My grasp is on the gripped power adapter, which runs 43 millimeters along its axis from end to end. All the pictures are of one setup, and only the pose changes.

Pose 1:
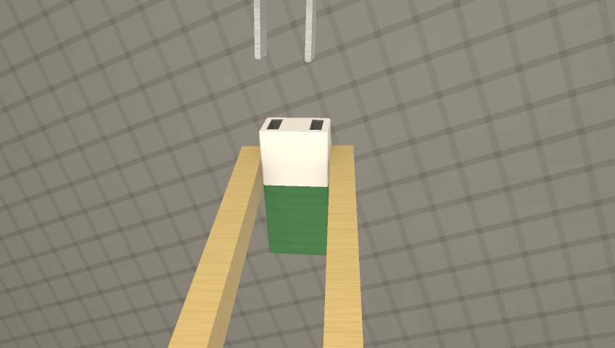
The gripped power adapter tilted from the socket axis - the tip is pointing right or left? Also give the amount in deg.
4° left
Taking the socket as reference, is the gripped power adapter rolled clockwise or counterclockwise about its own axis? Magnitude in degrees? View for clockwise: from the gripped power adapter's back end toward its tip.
3° clockwise
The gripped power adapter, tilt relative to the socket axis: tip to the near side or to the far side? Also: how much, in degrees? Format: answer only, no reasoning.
4° to the near side
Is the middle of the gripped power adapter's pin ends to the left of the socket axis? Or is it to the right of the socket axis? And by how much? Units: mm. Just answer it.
2.0 mm left
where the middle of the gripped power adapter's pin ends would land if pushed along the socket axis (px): [289, 140]

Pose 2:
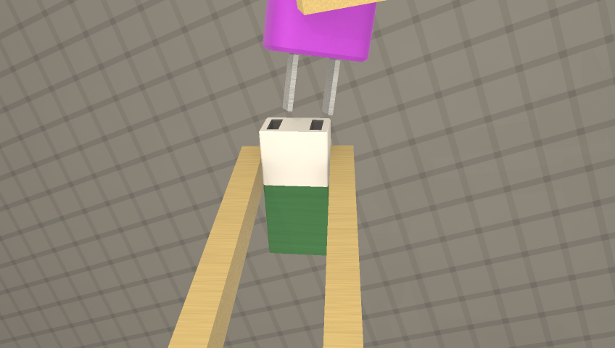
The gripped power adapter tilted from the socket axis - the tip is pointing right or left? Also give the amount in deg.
9° left
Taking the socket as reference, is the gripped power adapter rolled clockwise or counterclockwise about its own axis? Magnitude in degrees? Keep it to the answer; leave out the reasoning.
22° counterclockwise
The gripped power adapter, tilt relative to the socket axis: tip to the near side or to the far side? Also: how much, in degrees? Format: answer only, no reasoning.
12° to the near side
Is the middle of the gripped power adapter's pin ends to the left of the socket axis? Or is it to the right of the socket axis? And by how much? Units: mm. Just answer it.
3.7 mm right
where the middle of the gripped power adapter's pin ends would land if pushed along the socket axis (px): [307, 120]

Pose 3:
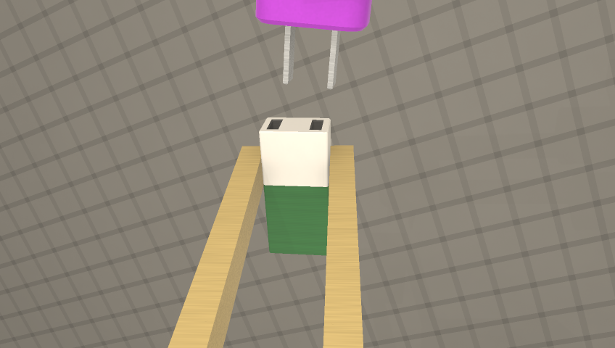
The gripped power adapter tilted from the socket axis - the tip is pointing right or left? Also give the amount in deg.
6° left
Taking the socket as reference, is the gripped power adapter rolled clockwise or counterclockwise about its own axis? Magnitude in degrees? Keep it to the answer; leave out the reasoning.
4° clockwise
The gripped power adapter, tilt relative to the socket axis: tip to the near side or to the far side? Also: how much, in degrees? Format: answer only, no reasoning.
1° to the near side
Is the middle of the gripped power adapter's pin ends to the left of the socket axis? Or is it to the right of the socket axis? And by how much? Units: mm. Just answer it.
4.5 mm right
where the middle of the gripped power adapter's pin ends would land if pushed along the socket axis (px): [310, 124]

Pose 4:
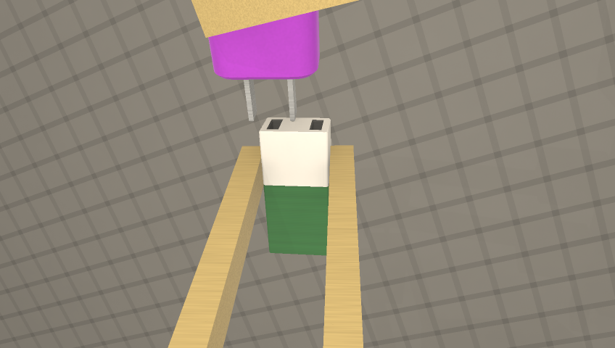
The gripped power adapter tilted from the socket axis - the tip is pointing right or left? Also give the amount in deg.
1° right
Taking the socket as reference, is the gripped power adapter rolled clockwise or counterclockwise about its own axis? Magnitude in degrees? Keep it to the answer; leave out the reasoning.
2° counterclockwise
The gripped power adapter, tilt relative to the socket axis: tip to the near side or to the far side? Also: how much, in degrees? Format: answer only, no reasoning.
9° to the far side
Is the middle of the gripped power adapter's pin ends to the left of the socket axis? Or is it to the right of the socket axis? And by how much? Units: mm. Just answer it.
6.7 mm left
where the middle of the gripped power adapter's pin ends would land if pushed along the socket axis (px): [273, 118]

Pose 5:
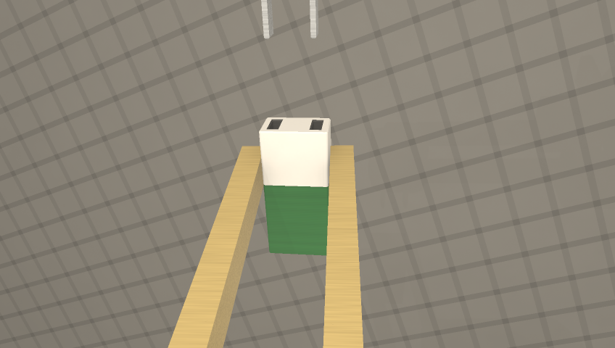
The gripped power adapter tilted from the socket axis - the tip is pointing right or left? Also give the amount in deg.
0°
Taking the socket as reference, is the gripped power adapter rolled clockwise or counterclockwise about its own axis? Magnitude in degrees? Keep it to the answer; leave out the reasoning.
0°
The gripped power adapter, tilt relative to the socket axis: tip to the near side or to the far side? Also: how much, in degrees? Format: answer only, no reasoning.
0°
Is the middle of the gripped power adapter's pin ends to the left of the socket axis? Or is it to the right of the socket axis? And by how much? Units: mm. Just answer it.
0.0 mm
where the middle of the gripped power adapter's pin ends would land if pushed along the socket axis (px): [295, 124]

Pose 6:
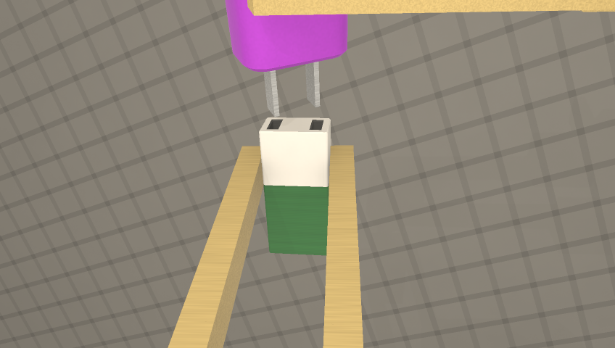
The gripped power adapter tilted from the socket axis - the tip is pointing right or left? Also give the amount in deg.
1° right
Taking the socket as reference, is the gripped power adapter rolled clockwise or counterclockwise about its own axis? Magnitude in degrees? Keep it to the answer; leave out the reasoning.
29° counterclockwise
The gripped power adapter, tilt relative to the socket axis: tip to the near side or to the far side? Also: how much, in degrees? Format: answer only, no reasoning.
8° to the far side
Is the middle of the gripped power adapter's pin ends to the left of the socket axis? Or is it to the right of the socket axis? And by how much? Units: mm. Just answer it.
0.4 mm left
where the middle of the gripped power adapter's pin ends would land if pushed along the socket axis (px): [294, 124]

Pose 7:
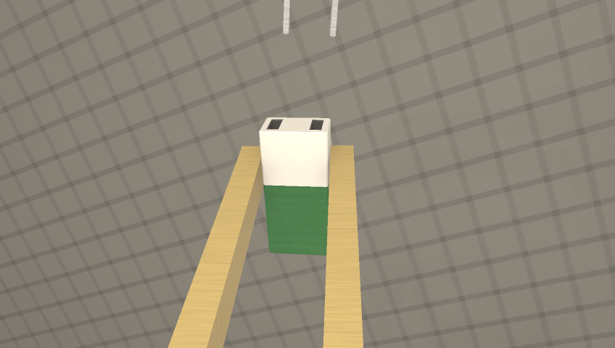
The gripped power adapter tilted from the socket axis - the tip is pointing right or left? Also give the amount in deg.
5° left
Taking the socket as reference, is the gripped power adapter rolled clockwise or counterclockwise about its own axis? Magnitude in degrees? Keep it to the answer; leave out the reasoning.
6° counterclockwise
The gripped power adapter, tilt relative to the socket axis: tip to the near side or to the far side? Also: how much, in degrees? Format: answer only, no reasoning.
5° to the near side
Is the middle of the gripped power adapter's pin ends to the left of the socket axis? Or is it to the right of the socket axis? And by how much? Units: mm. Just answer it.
4.8 mm right
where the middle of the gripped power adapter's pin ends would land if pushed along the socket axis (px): [311, 122]

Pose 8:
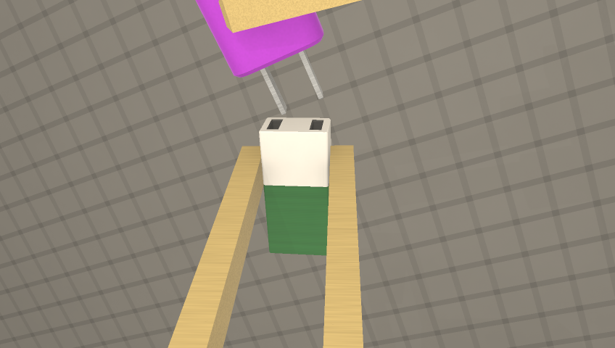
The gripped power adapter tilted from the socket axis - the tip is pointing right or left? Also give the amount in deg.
22° right
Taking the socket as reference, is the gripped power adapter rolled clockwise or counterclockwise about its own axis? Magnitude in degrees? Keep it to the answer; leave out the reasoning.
7° counterclockwise
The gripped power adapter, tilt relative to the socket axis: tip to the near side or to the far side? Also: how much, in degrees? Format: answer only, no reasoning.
2° to the near side
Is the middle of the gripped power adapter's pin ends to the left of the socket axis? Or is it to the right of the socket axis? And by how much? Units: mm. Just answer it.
2.5 mm right
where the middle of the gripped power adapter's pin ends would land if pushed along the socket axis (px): [303, 112]
